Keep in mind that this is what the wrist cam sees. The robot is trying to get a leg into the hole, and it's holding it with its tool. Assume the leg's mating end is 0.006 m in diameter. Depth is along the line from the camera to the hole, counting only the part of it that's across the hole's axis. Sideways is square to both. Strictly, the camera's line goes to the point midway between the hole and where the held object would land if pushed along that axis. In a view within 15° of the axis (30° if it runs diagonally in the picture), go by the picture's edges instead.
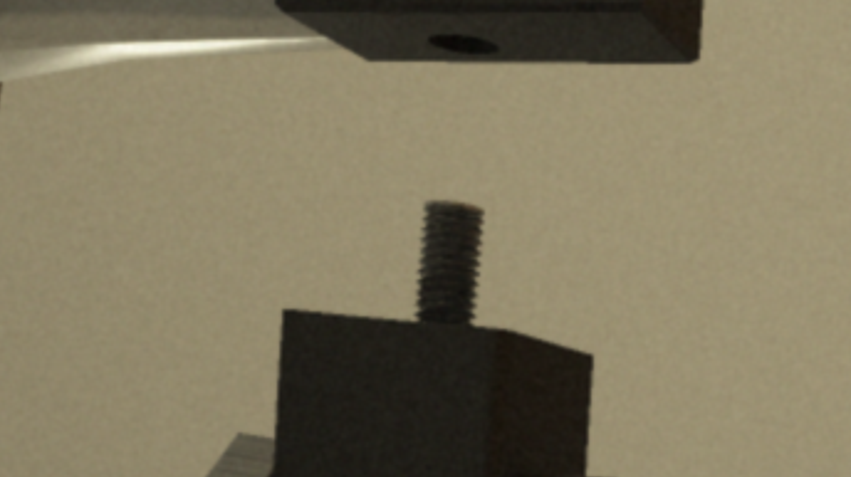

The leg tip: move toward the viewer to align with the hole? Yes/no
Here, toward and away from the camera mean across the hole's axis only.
Yes
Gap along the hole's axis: 14 mm
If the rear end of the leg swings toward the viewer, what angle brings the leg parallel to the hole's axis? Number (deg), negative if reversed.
-3
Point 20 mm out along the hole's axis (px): (443, 270)
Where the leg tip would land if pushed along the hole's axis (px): (468, 62)
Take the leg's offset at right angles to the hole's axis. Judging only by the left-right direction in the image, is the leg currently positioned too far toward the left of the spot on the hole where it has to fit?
No
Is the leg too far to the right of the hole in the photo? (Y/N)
Y
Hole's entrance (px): (463, 44)
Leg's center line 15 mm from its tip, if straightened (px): (445, 371)
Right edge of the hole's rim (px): (499, 49)
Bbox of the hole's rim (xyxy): [427, 34, 499, 54]
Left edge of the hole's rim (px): (427, 39)
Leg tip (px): (454, 206)
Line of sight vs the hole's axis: 76°
